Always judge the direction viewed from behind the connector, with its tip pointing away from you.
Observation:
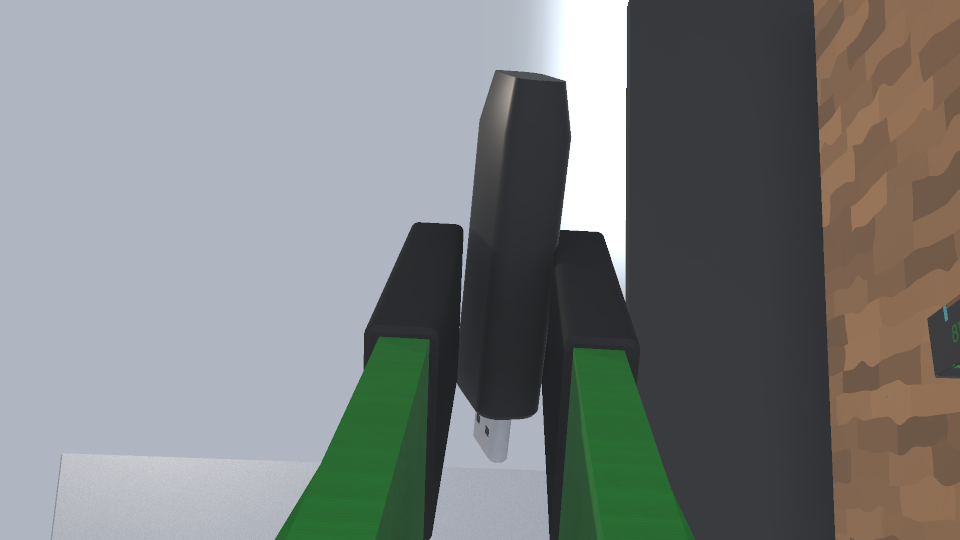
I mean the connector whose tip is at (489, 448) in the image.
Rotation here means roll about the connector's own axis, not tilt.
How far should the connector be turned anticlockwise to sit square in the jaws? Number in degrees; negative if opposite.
-19.9
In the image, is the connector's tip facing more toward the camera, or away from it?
Away
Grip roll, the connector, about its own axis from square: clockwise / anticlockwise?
Anticlockwise
